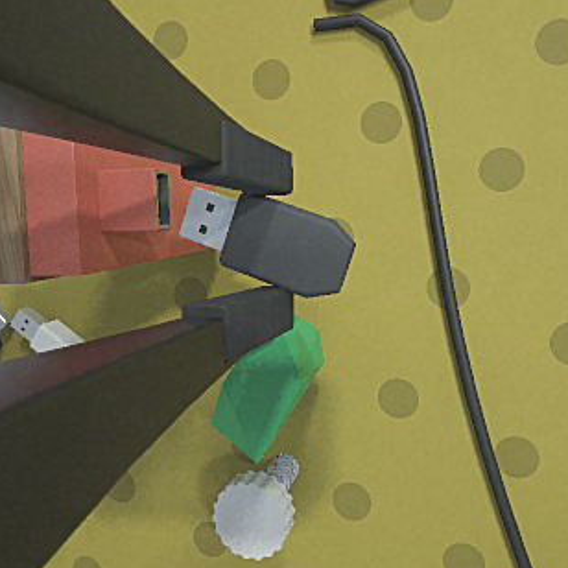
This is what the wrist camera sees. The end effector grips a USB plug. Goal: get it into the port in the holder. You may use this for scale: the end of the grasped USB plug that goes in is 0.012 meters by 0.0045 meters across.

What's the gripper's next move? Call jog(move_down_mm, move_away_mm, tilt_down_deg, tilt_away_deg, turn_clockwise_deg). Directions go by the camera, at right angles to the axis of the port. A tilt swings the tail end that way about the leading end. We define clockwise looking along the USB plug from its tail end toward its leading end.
jog(-2.9, -0.4, -20, 1, -4)

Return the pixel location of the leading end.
(189, 211)

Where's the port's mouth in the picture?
(163, 199)

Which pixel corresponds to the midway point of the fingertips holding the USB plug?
(276, 240)

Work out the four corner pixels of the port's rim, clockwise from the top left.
(156, 173), (167, 174), (169, 225), (159, 226)

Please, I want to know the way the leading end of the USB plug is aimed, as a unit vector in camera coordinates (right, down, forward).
[-0.92, -0.32, 0.23]

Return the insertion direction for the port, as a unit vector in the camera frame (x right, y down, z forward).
[-0.97, 0.01, 0.25]

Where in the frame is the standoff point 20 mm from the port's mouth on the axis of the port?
(241, 197)

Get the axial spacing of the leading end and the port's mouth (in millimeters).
6.6

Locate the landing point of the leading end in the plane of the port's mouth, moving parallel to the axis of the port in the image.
(164, 211)

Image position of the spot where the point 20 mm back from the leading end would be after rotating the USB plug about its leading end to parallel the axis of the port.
(270, 209)

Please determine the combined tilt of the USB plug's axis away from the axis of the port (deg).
20
